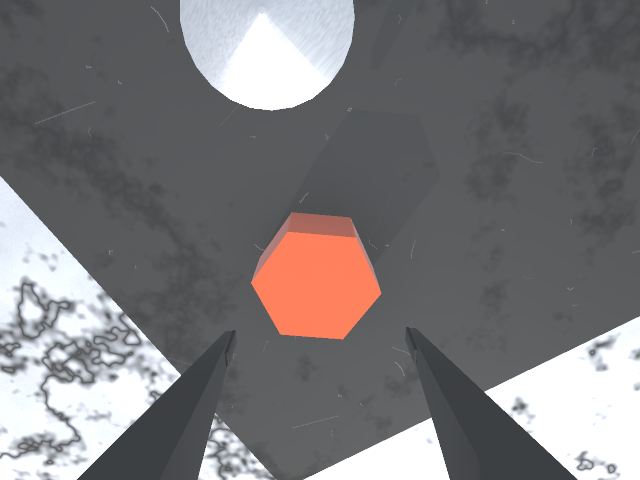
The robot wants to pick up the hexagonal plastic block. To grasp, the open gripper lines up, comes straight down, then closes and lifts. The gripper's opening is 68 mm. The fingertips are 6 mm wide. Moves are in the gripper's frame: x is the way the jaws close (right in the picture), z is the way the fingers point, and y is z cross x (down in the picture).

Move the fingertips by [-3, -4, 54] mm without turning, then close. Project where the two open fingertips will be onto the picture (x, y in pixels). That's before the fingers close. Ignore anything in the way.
[249, 271] and [379, 269]

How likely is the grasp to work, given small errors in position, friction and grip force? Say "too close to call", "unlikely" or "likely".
likely
